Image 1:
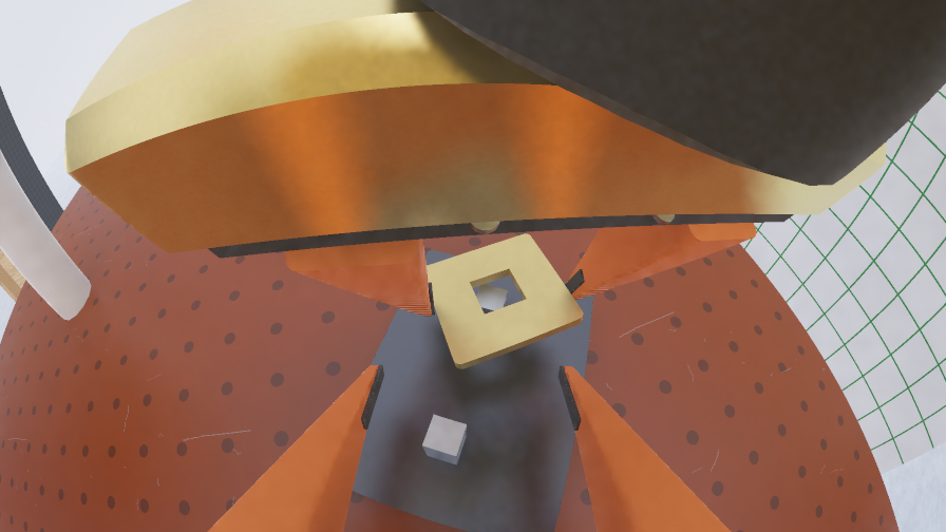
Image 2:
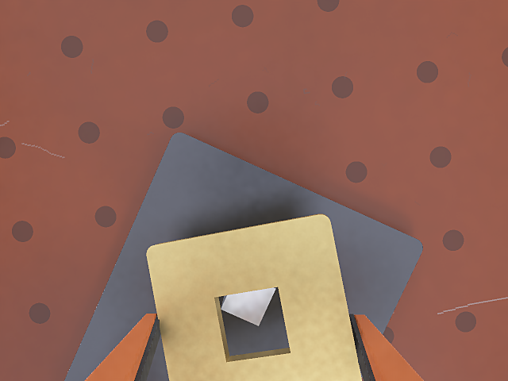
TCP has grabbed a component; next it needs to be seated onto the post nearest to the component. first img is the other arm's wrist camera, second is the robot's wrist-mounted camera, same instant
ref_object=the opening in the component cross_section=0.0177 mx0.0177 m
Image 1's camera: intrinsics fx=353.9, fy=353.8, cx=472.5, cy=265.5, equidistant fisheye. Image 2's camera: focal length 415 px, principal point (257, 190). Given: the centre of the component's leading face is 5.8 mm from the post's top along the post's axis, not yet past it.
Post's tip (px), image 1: (491, 297)
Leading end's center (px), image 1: (498, 296)
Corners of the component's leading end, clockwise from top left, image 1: (423, 274), (528, 239), (584, 322), (457, 371)
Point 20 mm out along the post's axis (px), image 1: (494, 267)
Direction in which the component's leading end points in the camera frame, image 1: [0.12, 0.68, 0.73]
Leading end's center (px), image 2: (254, 320)
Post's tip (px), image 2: (248, 299)
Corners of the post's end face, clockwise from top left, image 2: (237, 271), (275, 288), (258, 326), (220, 309)
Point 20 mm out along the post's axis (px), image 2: (246, 324)
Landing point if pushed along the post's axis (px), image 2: (254, 312)
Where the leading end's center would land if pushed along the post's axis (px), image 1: (496, 304)
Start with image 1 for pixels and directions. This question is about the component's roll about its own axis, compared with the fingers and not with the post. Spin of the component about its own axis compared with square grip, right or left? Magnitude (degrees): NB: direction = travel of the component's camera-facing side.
Right, 11 deg
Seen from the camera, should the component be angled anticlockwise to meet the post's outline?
No
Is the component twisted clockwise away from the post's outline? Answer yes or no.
No
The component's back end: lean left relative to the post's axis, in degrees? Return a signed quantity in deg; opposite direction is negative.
+9
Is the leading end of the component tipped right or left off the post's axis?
Right
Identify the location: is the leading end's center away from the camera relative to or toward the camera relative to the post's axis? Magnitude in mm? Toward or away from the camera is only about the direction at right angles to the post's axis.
Toward, 3.4 mm
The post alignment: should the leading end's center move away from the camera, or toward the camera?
Away
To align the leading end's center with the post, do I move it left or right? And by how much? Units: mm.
Left, 2.9 mm
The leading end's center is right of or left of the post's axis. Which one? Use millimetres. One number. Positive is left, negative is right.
-2.9
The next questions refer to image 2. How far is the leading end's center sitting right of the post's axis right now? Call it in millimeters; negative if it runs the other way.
+1.9
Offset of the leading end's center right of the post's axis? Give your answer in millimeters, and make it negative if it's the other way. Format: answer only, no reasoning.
+1.9
